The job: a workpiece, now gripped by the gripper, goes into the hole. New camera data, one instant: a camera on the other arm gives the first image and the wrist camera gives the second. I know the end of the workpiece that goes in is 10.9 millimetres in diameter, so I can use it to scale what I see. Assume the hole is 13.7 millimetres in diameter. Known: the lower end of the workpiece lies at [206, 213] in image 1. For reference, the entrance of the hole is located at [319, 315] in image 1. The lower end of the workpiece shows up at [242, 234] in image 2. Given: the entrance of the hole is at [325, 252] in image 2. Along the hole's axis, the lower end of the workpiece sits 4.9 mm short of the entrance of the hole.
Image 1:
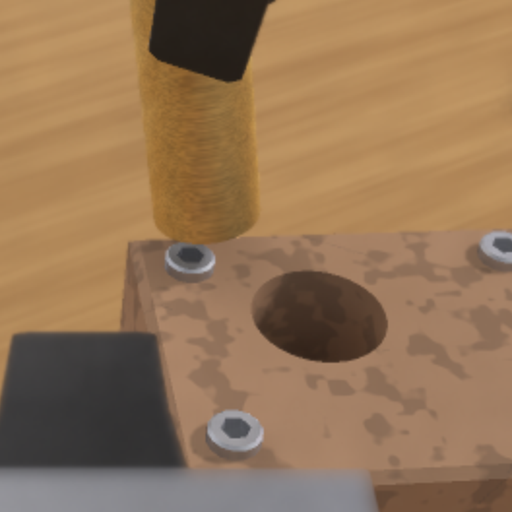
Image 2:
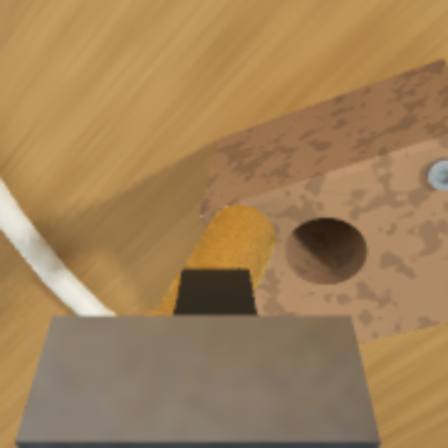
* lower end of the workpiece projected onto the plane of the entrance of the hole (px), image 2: [245, 218]
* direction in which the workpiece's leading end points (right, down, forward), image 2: [0.30, -0.53, 0.79]

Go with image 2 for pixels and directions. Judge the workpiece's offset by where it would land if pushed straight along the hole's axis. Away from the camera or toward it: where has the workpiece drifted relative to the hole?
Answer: Toward it
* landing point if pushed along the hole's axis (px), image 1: [201, 249]
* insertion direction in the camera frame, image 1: [-0.06, 0.73, 0.68]
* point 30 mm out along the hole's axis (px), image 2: [327, 380]
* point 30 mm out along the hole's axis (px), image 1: [375, 57]
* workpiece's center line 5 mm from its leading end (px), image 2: [233, 251]
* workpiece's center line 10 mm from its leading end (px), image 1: [199, 128]

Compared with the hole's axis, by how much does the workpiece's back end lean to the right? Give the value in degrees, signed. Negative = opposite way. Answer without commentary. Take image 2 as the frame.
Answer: -11

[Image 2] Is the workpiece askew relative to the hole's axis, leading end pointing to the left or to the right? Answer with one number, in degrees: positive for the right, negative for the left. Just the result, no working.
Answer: 11
